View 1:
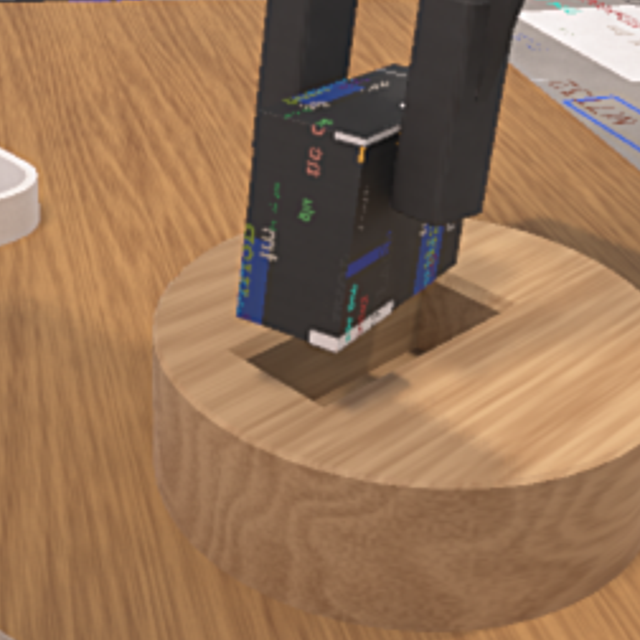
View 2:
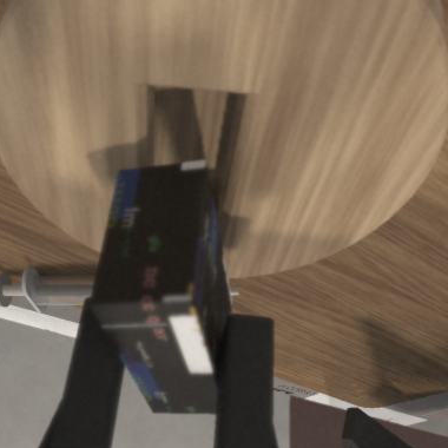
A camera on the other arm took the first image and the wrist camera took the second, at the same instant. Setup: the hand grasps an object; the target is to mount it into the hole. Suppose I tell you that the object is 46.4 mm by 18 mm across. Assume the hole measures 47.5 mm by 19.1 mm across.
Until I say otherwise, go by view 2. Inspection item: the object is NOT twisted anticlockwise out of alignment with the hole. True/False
False

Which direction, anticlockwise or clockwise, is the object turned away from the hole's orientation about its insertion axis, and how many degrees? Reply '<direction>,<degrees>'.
anticlockwise,15.3

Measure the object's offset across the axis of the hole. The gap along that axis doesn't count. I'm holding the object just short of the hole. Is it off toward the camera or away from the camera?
It's off away from the camera.

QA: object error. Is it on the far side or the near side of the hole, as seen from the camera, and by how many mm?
Far side, 8.1 mm

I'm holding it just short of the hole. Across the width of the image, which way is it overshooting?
To the right.

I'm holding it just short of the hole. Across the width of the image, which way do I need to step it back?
To the left.

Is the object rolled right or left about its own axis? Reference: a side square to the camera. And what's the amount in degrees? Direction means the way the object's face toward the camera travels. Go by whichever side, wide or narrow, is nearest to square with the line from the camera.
Left, 15.7°

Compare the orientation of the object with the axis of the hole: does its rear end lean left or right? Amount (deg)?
Left, 0.9°

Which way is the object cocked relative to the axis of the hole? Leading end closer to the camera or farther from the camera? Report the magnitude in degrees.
Farther, 6.2°

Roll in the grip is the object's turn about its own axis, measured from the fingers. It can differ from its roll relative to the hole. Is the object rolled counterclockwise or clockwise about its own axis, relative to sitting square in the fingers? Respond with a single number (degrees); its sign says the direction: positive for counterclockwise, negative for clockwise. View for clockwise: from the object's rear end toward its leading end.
+15.3
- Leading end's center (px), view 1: (354, 288)
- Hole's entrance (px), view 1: (379, 325)
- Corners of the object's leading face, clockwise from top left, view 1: (235, 317), (369, 237), (456, 264), (336, 352)
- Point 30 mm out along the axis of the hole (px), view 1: (392, 171)
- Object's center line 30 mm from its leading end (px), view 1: (378, 119)
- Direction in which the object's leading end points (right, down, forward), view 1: [-0.13, 0.92, 0.36]
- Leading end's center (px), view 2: (183, 243)
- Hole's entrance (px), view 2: (186, 184)
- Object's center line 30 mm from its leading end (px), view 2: (170, 352)
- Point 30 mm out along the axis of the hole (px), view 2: (174, 297)
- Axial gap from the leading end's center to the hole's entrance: 1.07 cm
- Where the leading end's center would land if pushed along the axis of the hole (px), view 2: (187, 207)
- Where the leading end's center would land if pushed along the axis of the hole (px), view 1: (350, 342)

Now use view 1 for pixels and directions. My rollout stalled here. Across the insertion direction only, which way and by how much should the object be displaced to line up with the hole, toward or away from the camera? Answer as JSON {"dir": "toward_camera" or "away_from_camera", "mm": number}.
{"dir": "away_from_camera", "mm": 6.5}

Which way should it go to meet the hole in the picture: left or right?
Right
